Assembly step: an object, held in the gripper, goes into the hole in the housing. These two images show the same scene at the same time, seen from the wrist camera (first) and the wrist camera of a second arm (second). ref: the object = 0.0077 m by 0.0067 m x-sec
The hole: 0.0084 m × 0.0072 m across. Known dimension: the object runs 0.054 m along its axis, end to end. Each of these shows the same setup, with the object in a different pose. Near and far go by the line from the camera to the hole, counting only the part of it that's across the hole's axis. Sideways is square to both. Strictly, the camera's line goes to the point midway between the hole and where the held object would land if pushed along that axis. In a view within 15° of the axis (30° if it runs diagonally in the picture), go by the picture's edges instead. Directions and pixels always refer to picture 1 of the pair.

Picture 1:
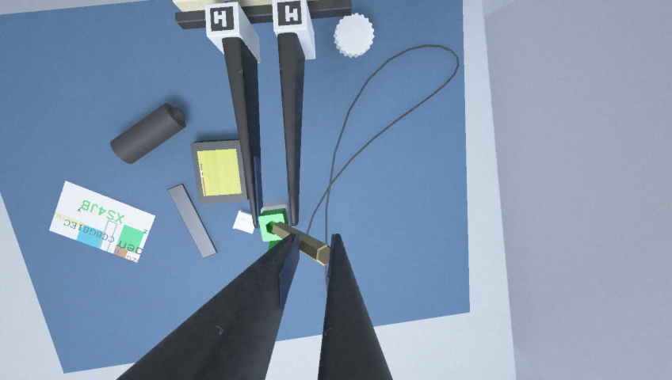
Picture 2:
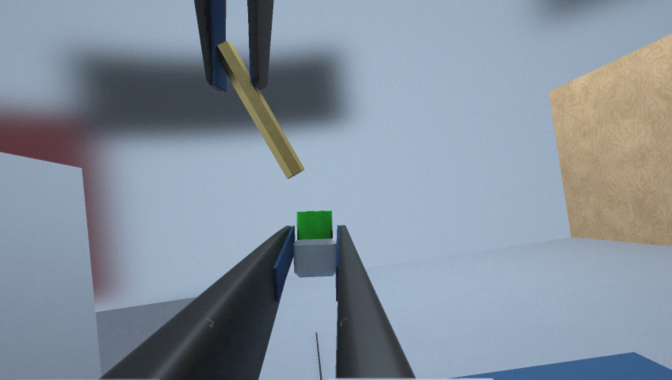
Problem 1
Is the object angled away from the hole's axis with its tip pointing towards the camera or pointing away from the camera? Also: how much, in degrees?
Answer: Away, 21 degrees

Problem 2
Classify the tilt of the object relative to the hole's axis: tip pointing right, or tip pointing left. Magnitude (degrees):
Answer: Left, 20 degrees

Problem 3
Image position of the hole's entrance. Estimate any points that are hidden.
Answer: (272, 227)

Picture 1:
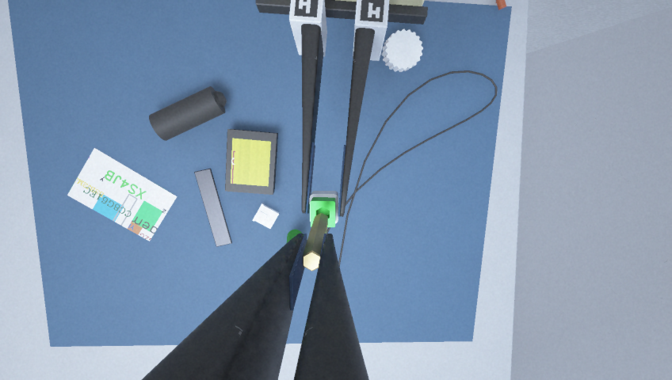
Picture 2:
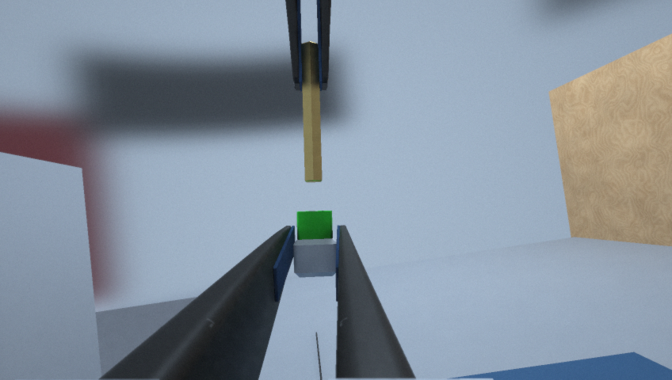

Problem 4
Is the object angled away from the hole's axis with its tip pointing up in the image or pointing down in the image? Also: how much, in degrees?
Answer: 0 degrees

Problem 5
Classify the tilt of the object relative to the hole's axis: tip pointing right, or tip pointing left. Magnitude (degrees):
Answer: 0 degrees

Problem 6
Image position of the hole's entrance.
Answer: (322, 214)

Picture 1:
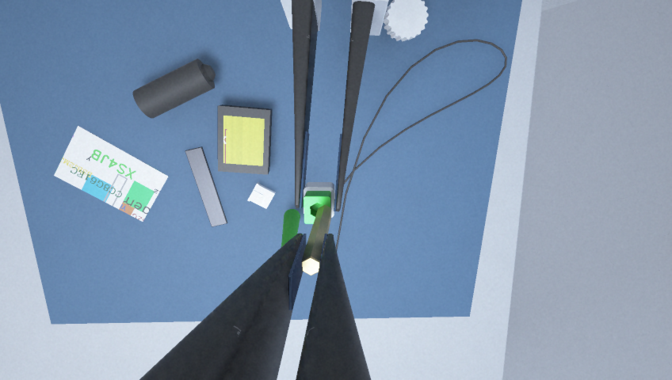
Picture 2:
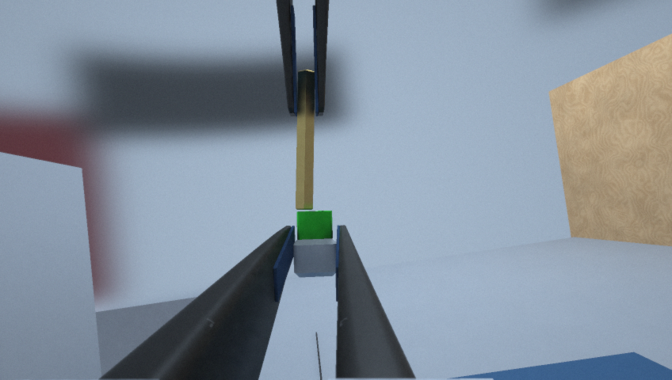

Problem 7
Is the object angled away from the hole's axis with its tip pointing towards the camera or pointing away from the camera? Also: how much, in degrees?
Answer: Towards, 1 degree

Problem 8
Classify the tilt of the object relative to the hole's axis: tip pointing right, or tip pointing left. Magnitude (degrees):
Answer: Right, 2 degrees

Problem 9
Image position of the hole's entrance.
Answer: (317, 210)

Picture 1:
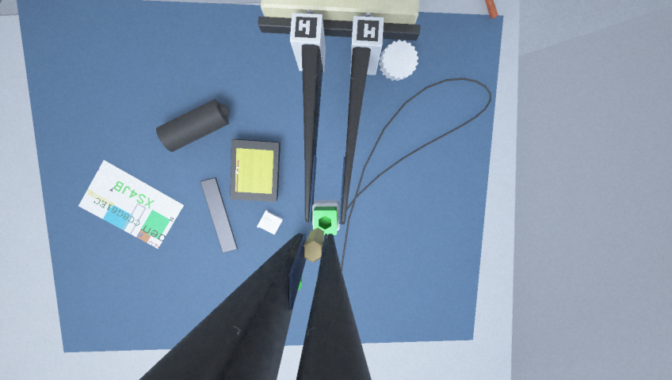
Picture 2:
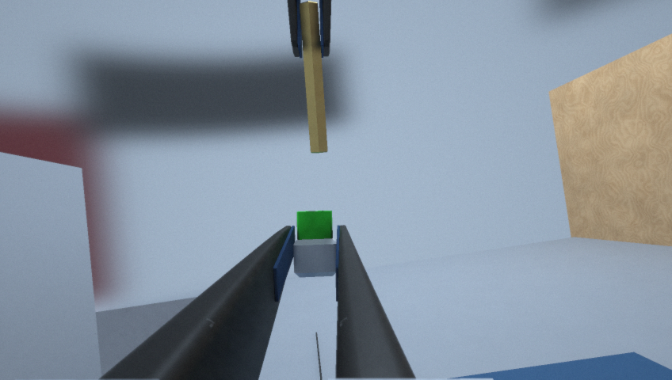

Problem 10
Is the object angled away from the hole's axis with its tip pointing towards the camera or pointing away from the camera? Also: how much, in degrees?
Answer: Away, 12 degrees

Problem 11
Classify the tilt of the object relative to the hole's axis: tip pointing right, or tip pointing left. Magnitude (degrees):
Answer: 0 degrees

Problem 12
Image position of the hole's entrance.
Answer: (325, 222)

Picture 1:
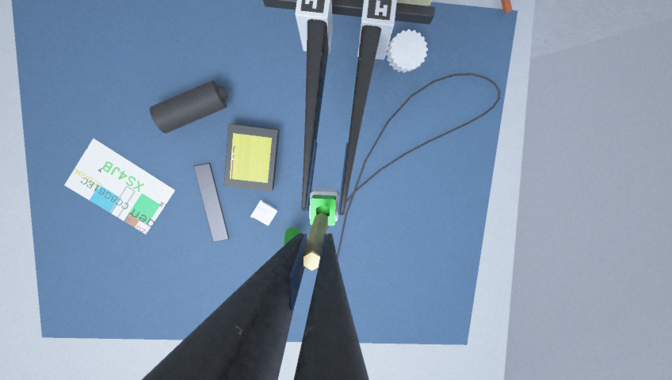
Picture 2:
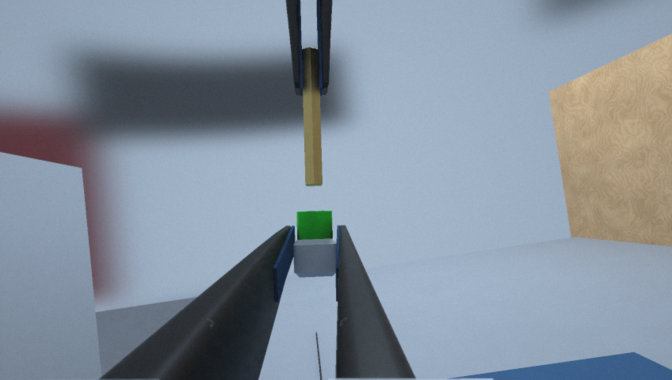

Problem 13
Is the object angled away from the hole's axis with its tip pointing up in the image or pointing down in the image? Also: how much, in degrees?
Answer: 0 degrees

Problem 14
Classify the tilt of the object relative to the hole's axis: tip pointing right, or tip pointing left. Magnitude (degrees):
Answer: 0 degrees

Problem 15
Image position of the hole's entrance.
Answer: (322, 212)

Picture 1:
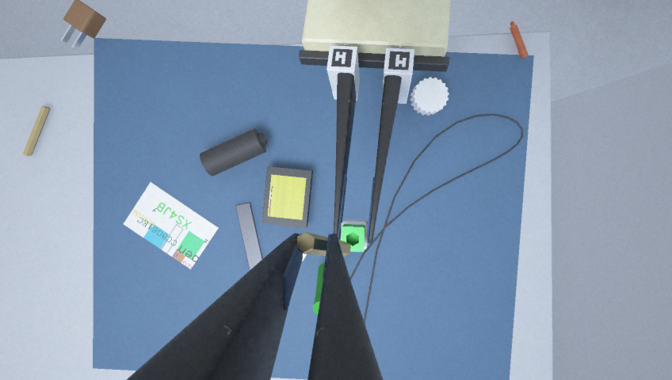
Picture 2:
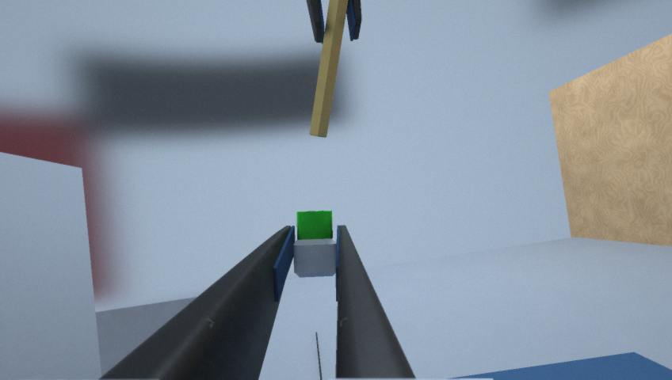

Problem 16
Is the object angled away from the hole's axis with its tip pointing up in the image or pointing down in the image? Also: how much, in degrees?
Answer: Down, 14 degrees

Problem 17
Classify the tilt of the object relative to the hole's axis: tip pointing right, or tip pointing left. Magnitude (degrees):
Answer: Right, 10 degrees

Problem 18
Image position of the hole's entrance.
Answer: (352, 239)
